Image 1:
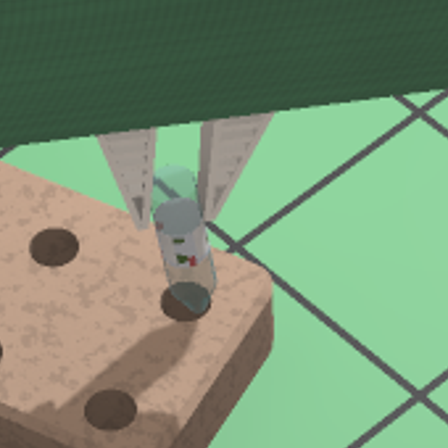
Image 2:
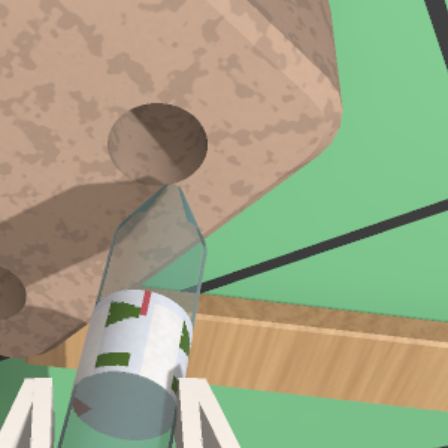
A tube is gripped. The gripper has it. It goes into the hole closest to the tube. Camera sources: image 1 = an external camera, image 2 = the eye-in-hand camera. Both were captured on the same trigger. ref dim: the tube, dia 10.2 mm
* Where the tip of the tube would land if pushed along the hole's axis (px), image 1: (199, 315)
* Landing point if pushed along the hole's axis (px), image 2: (172, 179)
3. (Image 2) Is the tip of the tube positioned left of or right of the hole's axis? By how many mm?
1.9 mm right
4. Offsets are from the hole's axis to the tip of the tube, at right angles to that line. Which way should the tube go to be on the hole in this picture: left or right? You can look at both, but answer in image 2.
left
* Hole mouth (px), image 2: (157, 146)
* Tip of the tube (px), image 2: (171, 192)
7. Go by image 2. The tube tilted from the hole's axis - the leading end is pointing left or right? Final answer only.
Right
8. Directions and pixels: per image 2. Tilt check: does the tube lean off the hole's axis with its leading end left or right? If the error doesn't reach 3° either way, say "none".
Right
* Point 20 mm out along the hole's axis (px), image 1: (183, 241)
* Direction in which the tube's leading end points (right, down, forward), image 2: [0.19, -0.78, 0.59]
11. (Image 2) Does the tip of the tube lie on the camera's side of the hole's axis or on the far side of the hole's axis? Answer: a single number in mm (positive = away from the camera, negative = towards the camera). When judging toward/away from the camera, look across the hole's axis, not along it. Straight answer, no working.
+4.5
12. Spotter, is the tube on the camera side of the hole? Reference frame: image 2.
No
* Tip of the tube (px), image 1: (198, 309)
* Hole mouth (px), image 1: (185, 301)
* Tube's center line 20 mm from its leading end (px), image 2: (143, 320)
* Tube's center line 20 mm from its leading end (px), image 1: (185, 251)
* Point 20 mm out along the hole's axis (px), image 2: (149, 274)
